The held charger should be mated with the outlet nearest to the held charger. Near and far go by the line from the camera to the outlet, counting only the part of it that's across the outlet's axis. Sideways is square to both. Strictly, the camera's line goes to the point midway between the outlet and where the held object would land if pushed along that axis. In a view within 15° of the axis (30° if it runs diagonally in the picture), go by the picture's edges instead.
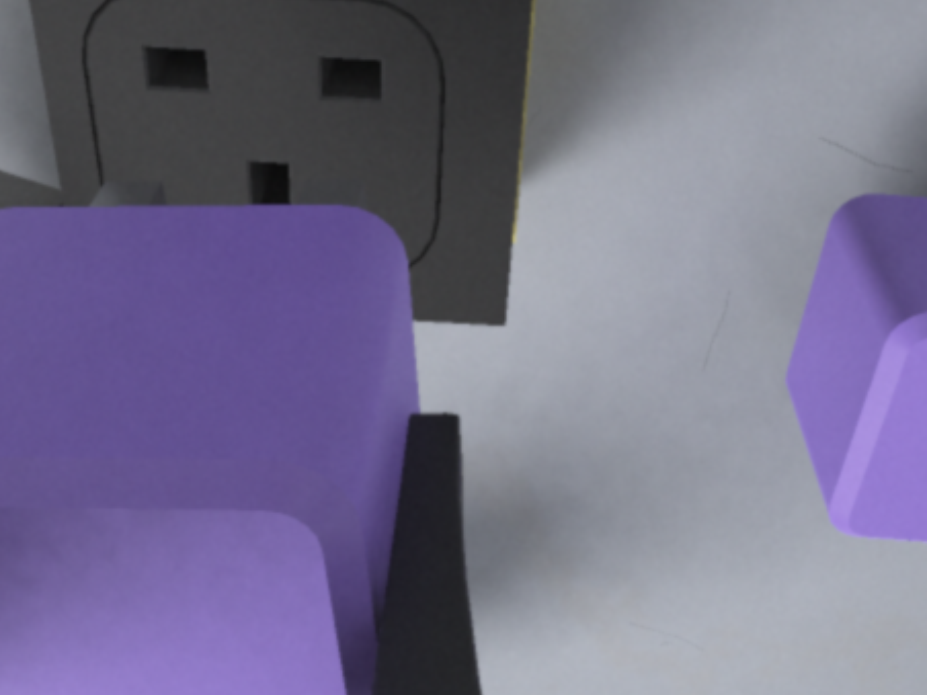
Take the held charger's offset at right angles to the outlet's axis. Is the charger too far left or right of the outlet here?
right

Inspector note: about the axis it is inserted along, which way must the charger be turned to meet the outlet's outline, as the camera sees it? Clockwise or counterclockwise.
clockwise

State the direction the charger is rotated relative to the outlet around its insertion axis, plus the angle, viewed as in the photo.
counterclockwise, 5°

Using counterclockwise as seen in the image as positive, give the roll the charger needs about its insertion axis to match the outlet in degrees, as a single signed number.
-5

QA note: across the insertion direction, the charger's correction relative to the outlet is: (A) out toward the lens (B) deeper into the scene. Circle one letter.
A

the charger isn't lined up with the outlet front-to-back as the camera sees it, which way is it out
back, away from the camera

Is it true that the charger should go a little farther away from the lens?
No

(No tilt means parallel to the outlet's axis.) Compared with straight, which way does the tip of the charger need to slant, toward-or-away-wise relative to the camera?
Away from the camera
